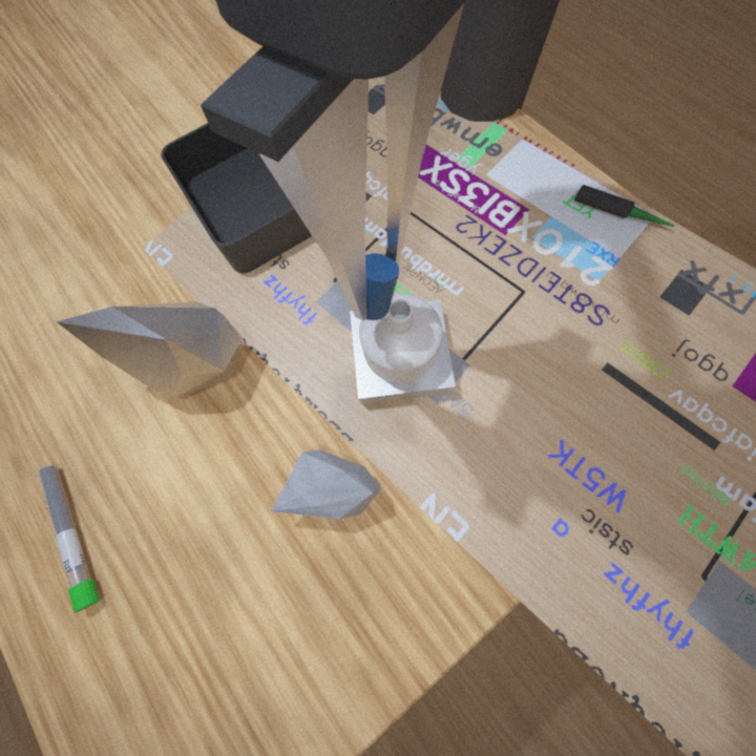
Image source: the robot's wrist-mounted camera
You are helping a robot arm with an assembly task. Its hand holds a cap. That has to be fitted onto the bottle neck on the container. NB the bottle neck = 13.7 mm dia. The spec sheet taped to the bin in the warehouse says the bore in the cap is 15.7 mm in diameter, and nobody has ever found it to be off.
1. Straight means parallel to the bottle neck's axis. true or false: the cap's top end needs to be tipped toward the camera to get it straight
true
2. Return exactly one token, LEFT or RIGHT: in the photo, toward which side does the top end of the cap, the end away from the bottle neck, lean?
RIGHT
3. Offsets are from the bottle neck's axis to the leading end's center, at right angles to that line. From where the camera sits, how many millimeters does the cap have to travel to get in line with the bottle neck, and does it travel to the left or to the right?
16.0 mm, to the right
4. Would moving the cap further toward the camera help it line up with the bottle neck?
Yes
